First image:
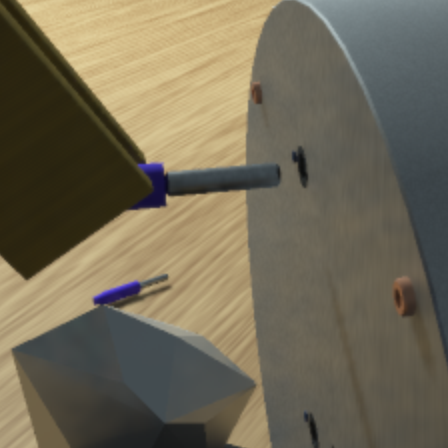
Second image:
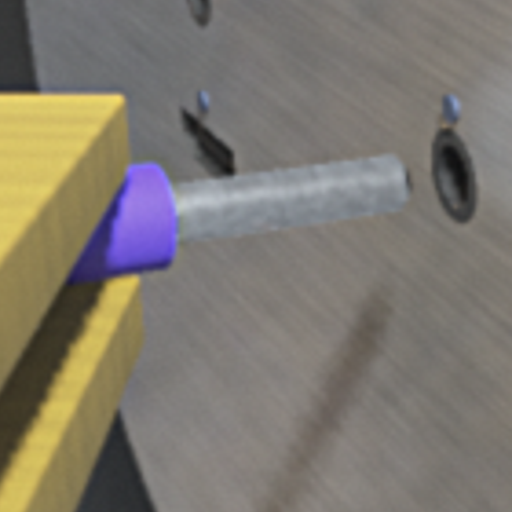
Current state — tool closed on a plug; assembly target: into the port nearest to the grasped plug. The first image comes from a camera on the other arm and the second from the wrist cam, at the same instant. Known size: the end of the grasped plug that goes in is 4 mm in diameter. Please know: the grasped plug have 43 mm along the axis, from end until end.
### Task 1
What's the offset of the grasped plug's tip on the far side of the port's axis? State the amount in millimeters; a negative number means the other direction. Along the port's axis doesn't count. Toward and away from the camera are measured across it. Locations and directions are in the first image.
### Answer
0.3
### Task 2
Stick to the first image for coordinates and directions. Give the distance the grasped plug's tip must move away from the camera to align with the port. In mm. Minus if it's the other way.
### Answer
-0.3
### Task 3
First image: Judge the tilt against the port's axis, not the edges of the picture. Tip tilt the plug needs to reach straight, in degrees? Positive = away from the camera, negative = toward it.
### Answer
+4°
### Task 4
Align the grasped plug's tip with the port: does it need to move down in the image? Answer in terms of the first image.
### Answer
no
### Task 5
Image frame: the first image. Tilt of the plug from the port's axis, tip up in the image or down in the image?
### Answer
down
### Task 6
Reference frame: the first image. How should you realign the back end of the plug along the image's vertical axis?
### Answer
Tilt it down
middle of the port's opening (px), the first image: (302, 166)
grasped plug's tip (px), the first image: (279, 174)
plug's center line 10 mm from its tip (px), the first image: (216, 180)
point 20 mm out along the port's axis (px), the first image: (176, 182)
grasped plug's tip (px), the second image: (401, 182)
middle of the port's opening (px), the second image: (454, 175)
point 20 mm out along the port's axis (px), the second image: (187, 233)
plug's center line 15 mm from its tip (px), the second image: (200, 211)
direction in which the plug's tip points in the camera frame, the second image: [0.84, -0.11, 0.53]
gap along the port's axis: 3.8 mm
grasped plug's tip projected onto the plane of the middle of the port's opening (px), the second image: (448, 171)
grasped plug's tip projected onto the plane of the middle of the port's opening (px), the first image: (302, 171)
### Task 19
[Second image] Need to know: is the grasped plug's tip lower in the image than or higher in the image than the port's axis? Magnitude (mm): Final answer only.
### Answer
0.3 mm higher
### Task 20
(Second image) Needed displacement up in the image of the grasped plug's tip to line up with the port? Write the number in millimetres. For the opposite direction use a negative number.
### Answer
-0.3
